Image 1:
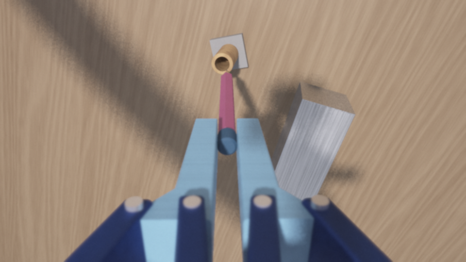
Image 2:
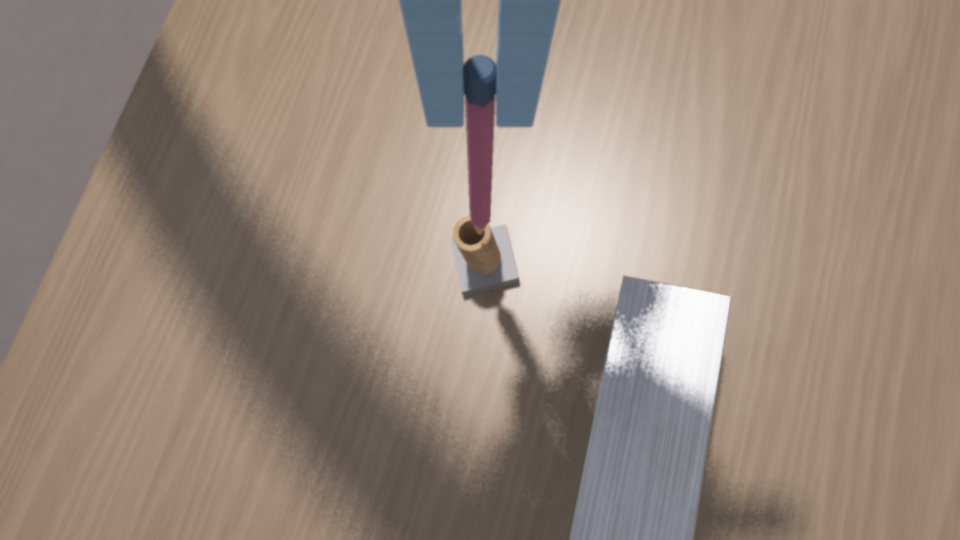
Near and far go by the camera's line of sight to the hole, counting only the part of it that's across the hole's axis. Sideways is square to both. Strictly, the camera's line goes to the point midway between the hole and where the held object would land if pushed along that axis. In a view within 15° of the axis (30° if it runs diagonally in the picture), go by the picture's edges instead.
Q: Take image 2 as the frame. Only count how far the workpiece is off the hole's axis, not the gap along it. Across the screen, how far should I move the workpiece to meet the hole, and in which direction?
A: 2.6 mm to the left

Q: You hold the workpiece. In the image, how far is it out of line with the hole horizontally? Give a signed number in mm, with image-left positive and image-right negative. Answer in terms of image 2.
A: -2.6 mm

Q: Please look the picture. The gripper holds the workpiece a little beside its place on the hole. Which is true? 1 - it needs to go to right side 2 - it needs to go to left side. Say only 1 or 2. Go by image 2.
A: 2

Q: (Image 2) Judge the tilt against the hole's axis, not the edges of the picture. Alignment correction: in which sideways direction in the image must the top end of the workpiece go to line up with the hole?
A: Left

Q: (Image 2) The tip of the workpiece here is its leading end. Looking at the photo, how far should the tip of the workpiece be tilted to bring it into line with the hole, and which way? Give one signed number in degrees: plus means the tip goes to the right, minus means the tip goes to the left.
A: 8.4°

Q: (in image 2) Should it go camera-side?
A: No.

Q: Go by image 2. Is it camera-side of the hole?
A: Yes.
